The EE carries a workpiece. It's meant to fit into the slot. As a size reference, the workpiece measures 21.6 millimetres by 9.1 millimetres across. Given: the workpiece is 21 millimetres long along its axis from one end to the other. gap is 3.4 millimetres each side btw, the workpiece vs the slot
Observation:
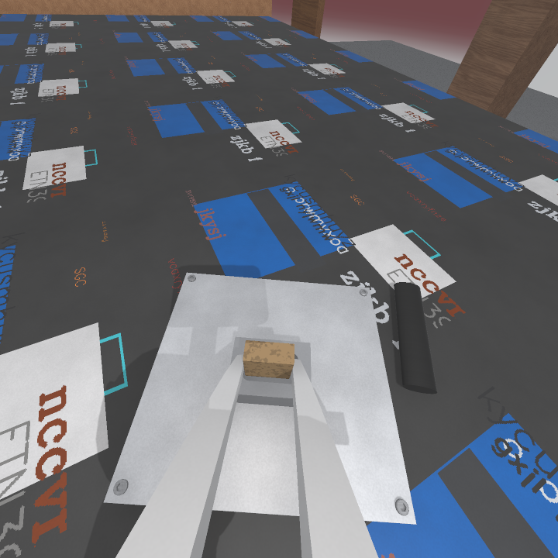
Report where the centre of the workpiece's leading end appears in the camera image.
[268, 367]

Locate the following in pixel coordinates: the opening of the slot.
[270, 366]

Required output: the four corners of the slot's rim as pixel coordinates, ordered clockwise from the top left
[245, 349], [298, 353], [298, 384], [241, 380]

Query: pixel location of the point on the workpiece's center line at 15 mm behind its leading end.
[268, 356]

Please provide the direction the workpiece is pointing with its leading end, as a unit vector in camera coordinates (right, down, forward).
[-0.06, 0.60, 0.79]

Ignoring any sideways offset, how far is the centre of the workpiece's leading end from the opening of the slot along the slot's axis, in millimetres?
5.4 mm

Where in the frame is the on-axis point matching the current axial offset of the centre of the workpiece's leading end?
[271, 362]

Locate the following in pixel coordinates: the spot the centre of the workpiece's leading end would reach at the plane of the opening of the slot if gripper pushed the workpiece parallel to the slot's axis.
[267, 371]

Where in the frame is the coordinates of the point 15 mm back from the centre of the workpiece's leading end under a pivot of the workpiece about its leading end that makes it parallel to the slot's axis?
[268, 356]

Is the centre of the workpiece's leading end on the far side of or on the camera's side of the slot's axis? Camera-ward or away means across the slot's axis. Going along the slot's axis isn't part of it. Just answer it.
Camera's side

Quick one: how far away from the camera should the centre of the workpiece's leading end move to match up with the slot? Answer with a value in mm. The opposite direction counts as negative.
2.7
